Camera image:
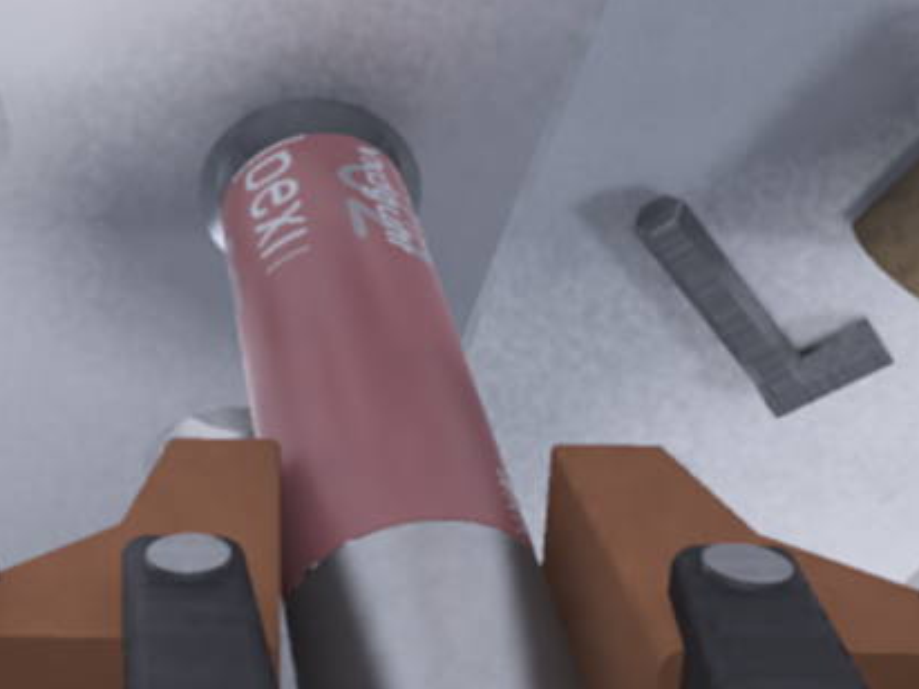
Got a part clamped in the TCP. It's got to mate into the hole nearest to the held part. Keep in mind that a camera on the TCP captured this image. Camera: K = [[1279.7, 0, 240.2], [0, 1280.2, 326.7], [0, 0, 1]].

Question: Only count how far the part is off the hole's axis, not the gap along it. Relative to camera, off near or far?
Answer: Near

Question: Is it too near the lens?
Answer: Yes

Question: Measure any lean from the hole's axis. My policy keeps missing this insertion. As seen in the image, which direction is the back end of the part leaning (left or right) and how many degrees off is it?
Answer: Right, 7.6 degrees
